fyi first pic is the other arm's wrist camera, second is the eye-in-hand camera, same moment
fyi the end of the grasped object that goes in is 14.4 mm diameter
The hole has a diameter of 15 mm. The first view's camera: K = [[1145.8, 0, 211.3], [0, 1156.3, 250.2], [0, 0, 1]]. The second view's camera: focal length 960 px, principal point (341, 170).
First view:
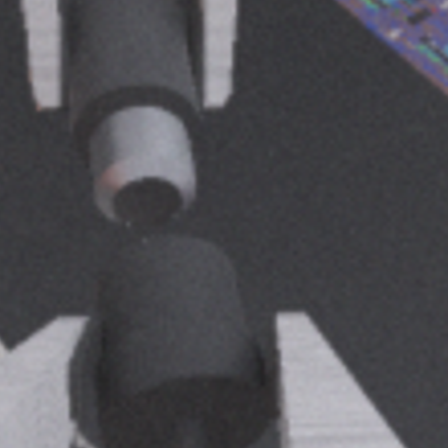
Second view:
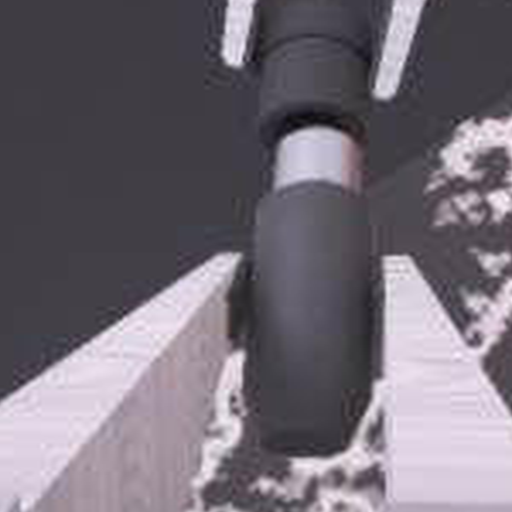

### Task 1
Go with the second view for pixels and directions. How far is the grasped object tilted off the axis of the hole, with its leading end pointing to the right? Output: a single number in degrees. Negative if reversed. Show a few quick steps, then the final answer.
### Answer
Leading end at (319, 144)
50 mm back along its center line: (305, 431)
If it were straight, that would be at (312, 429)
The difference has a component of 6.8 px to the left
At about 7.07 px/mm, that's 6.8 / 7.07 = 1.0 mm
Its tail end leans asin(1.0 / 50) = 1° that way, so its leading end points to the right
Final answer: 1
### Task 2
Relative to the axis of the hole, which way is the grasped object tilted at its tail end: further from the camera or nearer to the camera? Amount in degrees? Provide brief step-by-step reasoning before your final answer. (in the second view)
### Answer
If it were straight, the grasped object would be seen about 54° from end-on
It's seen about 55° from end-on
Its tail end leans 55 - 54 = 1° further from the camera, so its leading end points nearer to the camera
Final answer: further, 1°
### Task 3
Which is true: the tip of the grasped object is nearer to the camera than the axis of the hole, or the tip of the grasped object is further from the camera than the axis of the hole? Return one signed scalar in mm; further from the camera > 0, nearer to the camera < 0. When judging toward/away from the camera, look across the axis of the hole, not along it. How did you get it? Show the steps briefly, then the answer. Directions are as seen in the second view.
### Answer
The second view: leading end at (319, 144), hole at (311, 135)
The first view: leading end at (147, 202), hole at (164, 280)
Let g be the gap along the axis, d the offset away from the second view's camera, and s the offset to the right in the second view
s ≈ 1.4 mm
In the second view it looks 1.5 mm out along the axis: 0.8 g + 0.6 d = 1.5
In the first view it looks 11.0 mm out along the axis: 0.78 g - 0.62 d + 0.07 s = 11.0
Solving: g = 7.8 mm, d = -7.8 mm
Final answer: -7.8
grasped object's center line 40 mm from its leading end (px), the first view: (122, 24)
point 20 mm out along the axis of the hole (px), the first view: (147, 178)
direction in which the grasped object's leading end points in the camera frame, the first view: [0.14, 0.75, -0.65]
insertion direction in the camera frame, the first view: [0.16, 0.75, -0.64]
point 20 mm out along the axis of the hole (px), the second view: (308, 229)
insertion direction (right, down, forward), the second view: [0.01, -0.82, 0.57]
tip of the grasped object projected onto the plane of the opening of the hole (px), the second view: (320, 108)
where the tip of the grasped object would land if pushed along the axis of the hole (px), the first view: (154, 244)
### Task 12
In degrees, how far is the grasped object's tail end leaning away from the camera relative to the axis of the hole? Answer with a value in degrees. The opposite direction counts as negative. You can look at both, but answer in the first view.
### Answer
1
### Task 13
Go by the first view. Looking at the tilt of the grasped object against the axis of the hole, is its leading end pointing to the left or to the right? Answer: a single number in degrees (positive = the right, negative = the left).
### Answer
-1
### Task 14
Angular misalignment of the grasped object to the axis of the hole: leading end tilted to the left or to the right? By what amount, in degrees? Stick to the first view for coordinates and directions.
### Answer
left, 1°
